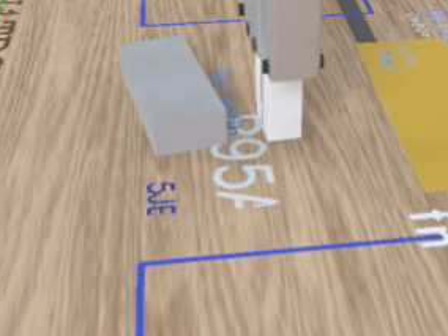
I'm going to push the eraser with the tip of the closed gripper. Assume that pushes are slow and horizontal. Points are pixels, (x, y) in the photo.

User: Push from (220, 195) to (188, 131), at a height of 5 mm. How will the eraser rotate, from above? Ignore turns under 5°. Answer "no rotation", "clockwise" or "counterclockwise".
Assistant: no rotation
